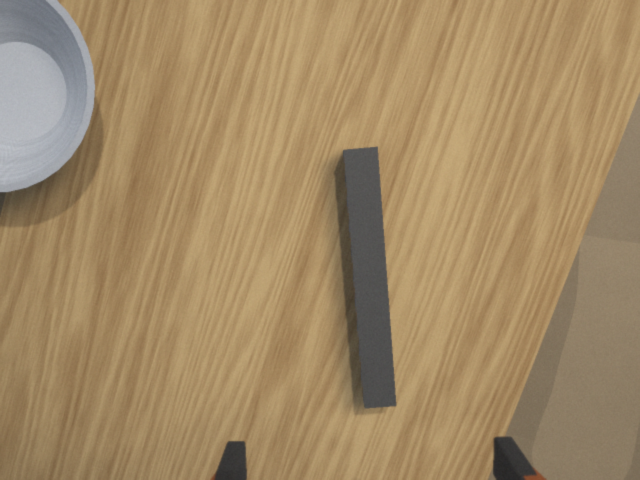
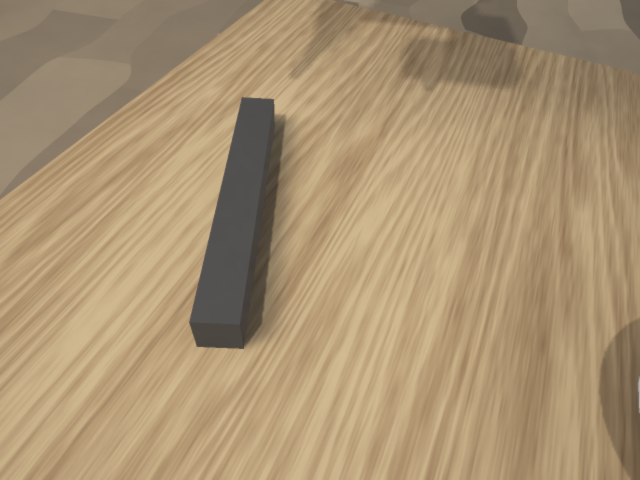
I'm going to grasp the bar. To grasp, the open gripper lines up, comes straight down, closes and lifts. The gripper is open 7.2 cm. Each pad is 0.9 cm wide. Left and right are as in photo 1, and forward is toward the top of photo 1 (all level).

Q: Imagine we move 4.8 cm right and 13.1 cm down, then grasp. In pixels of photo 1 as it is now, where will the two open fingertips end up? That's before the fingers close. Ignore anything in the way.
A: (372, 329) and (507, 326)

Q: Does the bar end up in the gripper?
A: No.

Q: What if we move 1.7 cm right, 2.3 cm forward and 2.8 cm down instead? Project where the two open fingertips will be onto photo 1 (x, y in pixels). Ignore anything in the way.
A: (307, 352) and (520, 348)

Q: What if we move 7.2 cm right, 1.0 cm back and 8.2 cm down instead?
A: (436, 382) and (598, 379)

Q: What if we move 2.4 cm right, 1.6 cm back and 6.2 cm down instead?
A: (328, 416) and (503, 413)

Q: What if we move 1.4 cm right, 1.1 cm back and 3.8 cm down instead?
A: (302, 433) and (499, 429)

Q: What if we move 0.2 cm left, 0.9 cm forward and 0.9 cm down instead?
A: (244, 415) and (478, 411)

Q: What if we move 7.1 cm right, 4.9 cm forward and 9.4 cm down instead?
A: (432, 250) and (591, 246)
